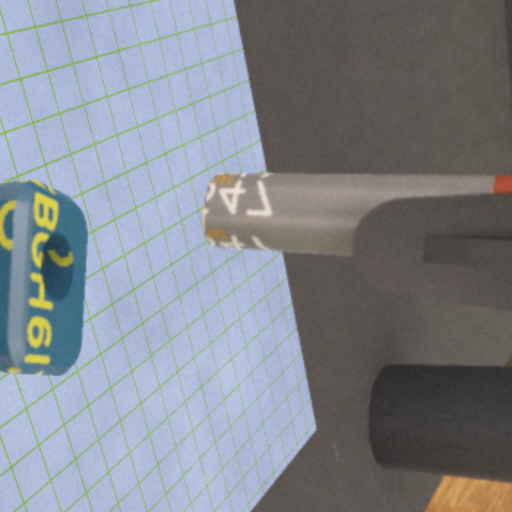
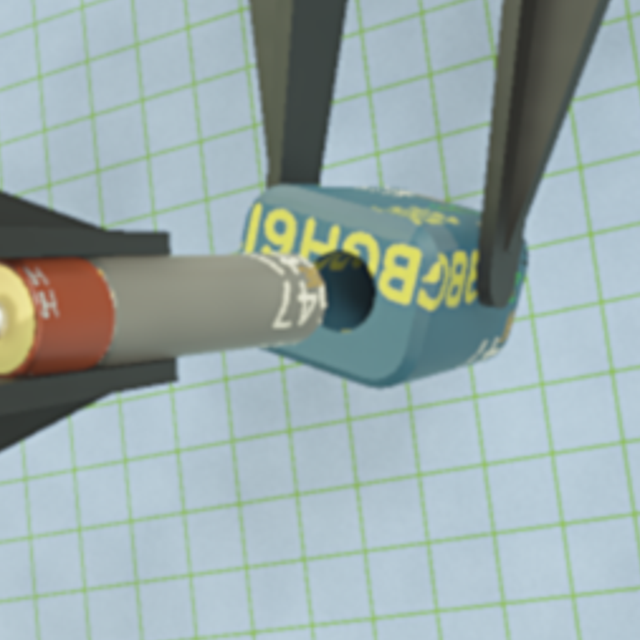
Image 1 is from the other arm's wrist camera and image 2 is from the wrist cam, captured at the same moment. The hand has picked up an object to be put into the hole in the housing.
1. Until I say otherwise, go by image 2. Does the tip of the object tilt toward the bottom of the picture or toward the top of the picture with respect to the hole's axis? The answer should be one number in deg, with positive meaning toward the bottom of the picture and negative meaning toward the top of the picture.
+1.8
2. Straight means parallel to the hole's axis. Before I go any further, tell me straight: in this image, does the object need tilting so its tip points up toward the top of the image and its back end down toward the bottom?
Yes
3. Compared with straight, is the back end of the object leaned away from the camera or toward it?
Away from the camera
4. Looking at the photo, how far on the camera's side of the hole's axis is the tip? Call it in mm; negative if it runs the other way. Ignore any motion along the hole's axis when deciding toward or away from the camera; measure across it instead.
+8
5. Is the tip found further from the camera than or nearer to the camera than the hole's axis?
Nearer
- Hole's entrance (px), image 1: (57,267)
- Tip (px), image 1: (214,210)
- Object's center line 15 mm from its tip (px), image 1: (322,214)
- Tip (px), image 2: (288,298)
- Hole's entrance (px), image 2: (339,291)
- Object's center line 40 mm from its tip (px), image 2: (29,316)
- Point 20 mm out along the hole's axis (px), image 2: (262,300)
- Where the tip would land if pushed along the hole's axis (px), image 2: (390,285)
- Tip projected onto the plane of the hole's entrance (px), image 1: (51,219)
